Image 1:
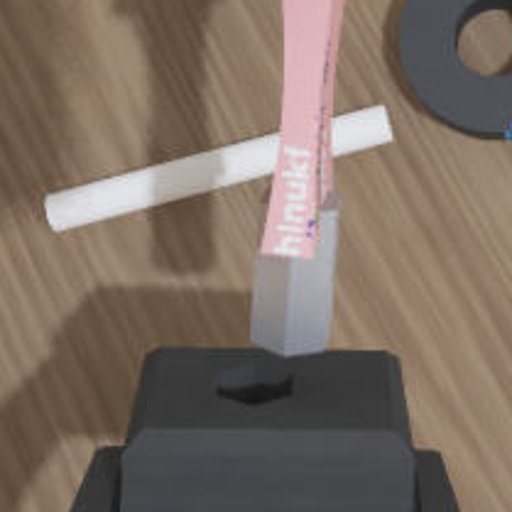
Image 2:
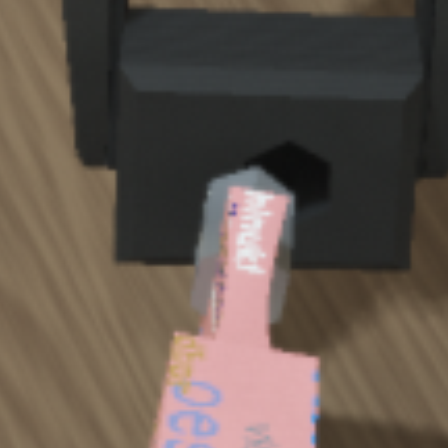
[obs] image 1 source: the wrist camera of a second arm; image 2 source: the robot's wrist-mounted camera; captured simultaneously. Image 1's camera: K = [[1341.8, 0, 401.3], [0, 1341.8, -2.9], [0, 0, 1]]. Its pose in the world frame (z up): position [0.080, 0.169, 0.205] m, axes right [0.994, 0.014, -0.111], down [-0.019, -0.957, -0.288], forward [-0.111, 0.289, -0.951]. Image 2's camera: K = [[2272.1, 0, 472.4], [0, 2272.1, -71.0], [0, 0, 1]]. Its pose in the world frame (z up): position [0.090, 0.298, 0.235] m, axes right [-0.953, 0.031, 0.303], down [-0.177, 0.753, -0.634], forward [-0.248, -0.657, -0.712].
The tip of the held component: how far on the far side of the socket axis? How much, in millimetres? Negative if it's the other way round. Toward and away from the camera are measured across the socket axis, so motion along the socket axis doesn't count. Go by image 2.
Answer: -0.4
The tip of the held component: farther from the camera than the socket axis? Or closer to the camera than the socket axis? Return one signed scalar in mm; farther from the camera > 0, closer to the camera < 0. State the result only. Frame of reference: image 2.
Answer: -0.4
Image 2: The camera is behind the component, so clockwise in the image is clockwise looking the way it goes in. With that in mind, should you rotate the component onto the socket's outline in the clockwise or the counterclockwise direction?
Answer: Rotate it in the counterclockwise direction.
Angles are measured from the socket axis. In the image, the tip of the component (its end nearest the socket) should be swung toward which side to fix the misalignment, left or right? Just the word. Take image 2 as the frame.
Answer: left
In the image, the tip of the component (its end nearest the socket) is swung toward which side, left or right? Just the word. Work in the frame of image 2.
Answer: right
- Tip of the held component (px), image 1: [290, 338]
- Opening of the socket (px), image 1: [254, 383]
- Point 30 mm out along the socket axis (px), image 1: [263, 117]
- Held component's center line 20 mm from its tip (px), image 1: [304, 161]
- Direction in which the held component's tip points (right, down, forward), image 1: [-0.09, 0.98, 0.20]
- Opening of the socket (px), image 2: [287, 185]
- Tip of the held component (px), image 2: [248, 207]
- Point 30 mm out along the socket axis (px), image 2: [287, 345]
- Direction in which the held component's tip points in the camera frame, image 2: [-0.04, -0.35, 0.94]
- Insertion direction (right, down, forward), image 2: [-0.08, -0.35, 0.93]
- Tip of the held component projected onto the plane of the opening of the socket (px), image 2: [249, 181]
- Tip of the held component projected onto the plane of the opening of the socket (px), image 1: [288, 385]
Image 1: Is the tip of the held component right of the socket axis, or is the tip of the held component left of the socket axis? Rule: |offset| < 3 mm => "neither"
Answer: Right
